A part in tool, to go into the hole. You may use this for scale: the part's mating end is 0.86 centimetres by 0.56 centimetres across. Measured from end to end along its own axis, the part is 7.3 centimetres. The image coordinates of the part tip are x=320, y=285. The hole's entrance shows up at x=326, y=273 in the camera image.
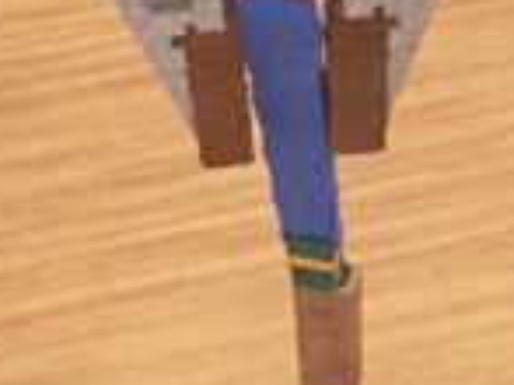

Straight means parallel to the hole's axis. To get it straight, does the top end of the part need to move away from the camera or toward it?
Away
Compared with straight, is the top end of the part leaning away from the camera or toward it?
Toward
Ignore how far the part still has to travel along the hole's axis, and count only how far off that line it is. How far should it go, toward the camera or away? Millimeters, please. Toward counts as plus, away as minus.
-4.0 mm
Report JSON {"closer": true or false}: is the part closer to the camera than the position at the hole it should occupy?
{"closer": true}
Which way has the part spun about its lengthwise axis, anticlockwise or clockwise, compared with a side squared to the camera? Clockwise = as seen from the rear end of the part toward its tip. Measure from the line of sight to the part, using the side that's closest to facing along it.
Clockwise
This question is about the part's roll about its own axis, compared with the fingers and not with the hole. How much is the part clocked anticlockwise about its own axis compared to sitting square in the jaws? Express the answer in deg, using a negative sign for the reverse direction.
-19.2
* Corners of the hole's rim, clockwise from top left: x=308, y=257, x=353, y=265, x=345, y=289, x=299, y=280
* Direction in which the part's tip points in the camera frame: [0.11, 0.55, 0.83]
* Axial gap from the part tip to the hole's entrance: 1.3 mm
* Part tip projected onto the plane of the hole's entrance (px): x=320, y=289
